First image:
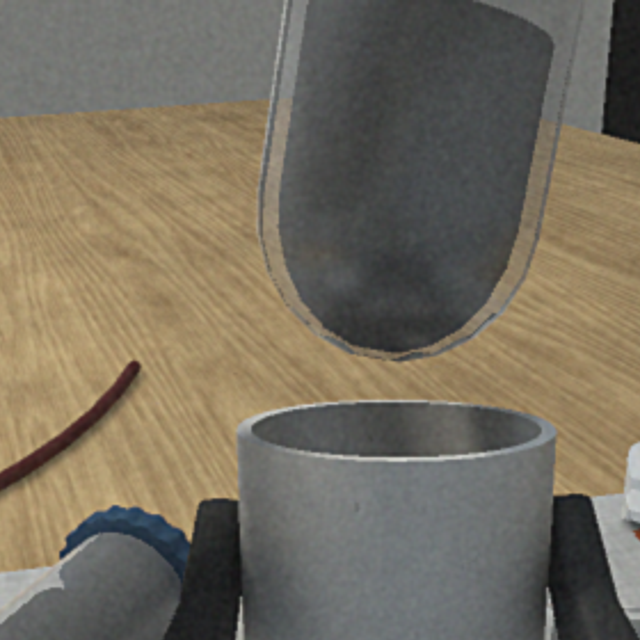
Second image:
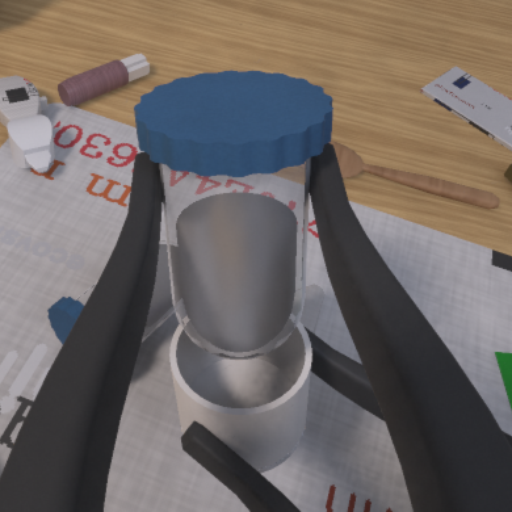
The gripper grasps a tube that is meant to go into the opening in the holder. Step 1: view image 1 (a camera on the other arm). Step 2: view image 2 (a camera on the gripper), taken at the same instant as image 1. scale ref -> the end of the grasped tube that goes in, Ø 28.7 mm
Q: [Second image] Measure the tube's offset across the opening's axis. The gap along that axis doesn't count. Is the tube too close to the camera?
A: Yes.

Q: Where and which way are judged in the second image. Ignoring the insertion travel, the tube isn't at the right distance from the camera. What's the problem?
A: It's too close to the camera.

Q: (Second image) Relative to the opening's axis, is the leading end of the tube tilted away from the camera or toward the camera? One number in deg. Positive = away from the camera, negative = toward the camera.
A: -11.4

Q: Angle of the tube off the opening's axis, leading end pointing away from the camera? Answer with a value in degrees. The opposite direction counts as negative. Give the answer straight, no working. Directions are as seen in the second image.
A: -11.4
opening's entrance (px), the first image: (395, 426)
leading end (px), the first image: (373, 357)
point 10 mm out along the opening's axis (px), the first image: (396, 331)
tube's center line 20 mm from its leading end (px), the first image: (408, 156)
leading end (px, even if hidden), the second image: (239, 340)
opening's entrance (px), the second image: (240, 349)
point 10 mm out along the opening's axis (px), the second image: (239, 323)
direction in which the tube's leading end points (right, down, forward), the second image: [0.05, 0.87, 0.50]
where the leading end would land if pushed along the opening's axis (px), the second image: (240, 359)
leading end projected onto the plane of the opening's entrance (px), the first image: (373, 428)
